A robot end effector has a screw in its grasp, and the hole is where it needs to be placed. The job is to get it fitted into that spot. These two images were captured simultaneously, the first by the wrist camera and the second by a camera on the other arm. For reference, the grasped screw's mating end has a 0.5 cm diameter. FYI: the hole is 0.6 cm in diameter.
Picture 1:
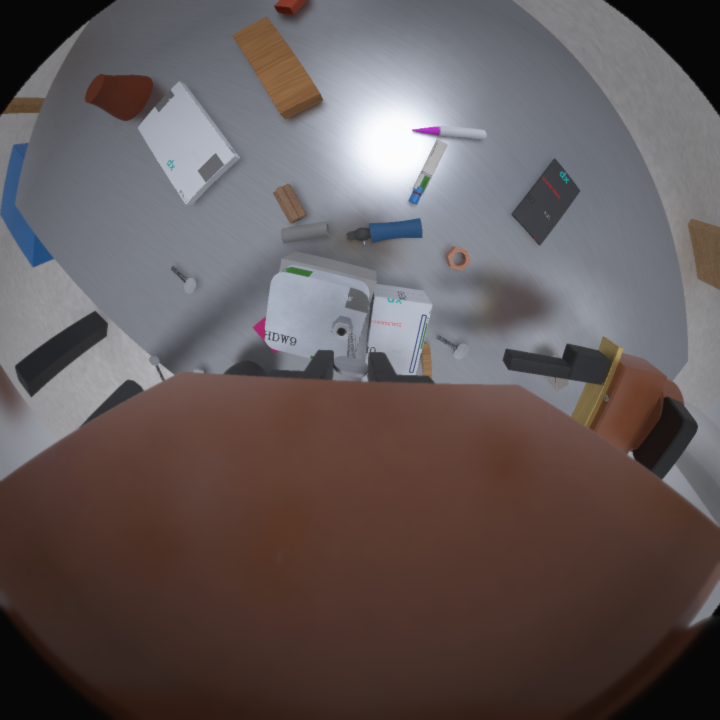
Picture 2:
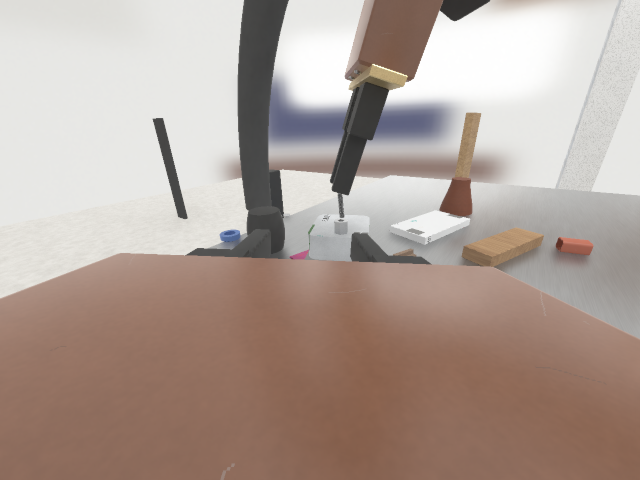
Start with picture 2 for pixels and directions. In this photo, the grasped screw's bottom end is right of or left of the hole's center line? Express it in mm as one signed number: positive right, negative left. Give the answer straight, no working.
1.0

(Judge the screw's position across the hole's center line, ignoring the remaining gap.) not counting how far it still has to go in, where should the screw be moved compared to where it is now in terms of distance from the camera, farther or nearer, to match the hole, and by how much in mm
farther, 7.3 mm

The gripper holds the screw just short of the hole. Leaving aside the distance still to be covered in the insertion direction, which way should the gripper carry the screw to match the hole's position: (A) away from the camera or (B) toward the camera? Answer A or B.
A

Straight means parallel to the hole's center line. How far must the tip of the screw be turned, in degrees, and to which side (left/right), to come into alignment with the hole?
5 degrees, left

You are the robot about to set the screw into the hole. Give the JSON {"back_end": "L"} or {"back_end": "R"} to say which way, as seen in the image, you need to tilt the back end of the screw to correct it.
{"back_end": "R"}

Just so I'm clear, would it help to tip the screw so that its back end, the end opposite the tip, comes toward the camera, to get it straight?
No

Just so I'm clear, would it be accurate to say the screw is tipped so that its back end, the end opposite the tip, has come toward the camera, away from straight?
Yes
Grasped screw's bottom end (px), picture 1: [351, 336]
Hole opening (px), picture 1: [341, 332]
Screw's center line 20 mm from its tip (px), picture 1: [351, 353]
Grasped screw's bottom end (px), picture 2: [342, 217]
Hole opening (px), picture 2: [341, 220]
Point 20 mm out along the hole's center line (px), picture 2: [341, 200]
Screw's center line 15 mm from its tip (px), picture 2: [340, 202]
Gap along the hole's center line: 5.6 mm
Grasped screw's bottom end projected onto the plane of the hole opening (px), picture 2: [342, 222]
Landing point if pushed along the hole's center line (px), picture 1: [352, 332]

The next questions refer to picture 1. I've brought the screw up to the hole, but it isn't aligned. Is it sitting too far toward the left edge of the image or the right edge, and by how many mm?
The right edge, 7.2 mm

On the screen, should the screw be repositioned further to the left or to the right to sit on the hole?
It should be repositioned further to the left.

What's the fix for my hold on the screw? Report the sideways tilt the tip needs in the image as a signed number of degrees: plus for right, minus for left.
4°

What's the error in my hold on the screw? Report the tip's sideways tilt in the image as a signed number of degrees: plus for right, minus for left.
-4°
